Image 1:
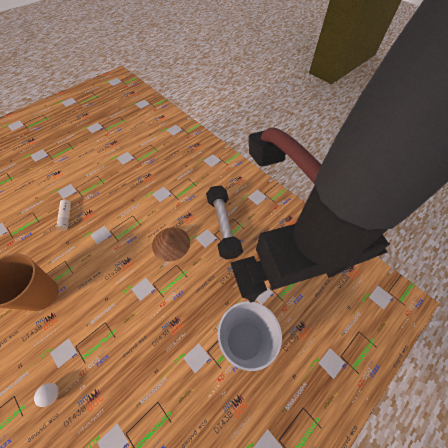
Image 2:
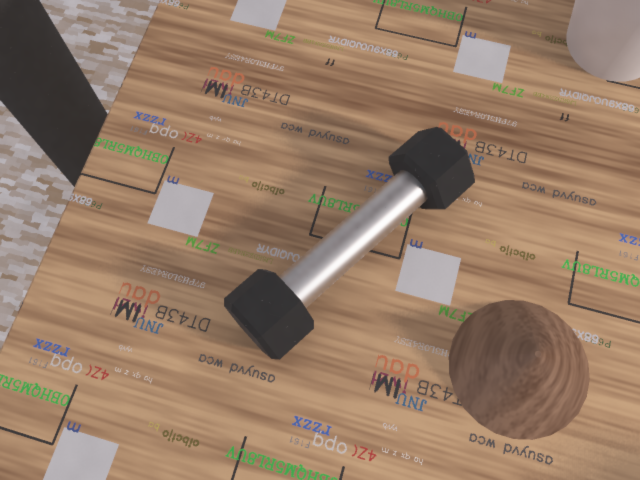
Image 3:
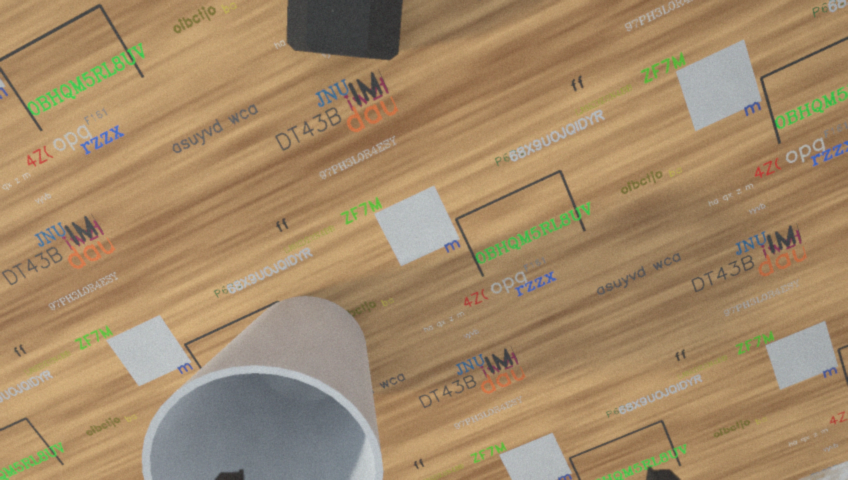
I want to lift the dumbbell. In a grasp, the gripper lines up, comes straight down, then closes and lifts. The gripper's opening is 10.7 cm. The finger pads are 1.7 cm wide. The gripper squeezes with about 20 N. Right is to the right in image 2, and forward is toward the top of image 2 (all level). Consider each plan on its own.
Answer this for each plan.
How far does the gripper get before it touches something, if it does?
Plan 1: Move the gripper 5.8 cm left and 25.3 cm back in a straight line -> All the way
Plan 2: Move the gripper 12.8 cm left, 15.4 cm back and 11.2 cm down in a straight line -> All the way
